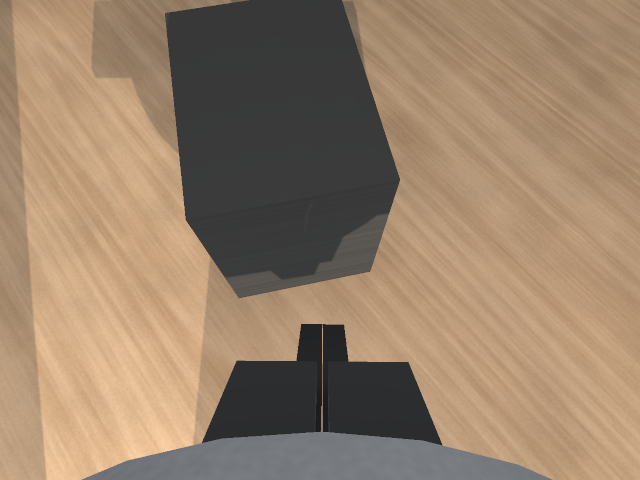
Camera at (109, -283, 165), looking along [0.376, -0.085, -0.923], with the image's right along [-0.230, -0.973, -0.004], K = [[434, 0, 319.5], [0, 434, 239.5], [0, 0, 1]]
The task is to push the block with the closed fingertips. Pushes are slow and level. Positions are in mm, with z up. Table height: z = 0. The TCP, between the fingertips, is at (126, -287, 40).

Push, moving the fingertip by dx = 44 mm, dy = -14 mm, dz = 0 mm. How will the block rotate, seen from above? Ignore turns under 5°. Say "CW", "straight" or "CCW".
CCW
